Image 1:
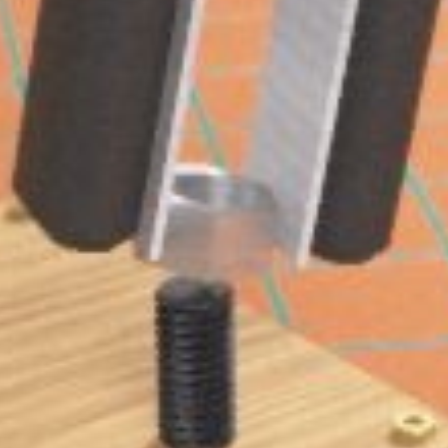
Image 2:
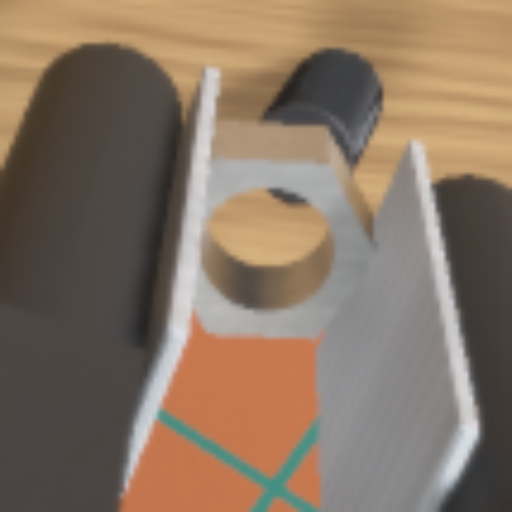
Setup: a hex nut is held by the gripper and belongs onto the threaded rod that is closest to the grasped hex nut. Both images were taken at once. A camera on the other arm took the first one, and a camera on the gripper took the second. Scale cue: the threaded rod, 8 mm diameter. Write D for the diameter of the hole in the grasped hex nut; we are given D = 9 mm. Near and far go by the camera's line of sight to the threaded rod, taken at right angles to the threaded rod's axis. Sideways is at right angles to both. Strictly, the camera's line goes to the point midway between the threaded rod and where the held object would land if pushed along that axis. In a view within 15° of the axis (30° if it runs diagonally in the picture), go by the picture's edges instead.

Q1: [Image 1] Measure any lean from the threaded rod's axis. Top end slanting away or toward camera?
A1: away

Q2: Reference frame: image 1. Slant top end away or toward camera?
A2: toward

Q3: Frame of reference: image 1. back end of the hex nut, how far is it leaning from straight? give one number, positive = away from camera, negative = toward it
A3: +4°

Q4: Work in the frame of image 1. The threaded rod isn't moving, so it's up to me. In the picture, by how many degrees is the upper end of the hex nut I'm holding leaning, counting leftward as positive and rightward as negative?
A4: -11°

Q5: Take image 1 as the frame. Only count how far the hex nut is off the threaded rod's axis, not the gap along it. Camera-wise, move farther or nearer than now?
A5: Farther

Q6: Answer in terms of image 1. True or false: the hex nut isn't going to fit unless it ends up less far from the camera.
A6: False

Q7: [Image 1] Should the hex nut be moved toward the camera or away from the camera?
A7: away from the camera
